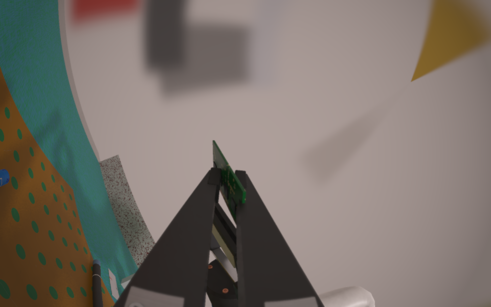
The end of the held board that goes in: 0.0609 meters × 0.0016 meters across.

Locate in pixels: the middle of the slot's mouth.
[218, 214]
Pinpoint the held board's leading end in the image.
[225, 201]
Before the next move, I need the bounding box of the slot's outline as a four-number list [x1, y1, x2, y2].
[201, 188, 241, 246]
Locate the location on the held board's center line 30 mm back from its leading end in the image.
[225, 166]
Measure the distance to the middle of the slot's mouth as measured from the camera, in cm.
14.2 cm
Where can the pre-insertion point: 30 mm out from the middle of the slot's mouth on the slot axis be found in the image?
[216, 182]
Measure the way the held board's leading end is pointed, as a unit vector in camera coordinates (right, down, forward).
[-0.06, 0.86, 0.50]
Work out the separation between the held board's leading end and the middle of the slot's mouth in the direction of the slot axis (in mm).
10 mm
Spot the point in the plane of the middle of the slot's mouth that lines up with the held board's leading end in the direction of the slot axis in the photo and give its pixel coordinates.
[225, 210]
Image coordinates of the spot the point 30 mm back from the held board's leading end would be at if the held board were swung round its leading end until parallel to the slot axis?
[225, 166]
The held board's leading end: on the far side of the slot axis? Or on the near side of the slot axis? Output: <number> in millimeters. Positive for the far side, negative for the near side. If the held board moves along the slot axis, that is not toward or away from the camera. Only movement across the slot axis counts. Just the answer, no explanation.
3
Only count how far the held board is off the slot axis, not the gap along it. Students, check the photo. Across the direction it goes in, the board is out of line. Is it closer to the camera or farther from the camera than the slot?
Farther
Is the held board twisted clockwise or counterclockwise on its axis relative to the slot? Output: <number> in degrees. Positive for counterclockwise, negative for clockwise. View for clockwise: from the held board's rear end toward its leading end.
-9
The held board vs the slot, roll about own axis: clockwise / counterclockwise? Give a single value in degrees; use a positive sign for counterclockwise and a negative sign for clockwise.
-9
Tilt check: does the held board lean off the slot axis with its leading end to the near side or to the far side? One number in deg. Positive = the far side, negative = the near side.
0
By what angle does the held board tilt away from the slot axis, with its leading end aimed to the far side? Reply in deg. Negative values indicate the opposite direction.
0
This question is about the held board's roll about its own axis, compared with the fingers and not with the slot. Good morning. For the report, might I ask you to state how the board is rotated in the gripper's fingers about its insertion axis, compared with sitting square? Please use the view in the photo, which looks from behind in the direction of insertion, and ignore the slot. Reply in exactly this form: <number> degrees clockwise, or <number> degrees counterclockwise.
20 degrees counterclockwise
